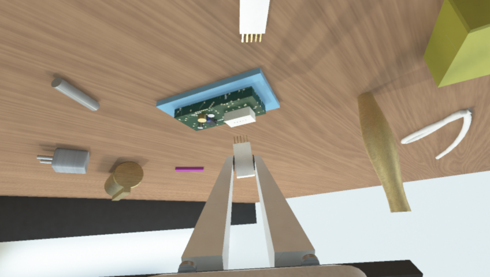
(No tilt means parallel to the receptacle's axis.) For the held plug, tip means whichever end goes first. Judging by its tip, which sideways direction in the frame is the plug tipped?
Left
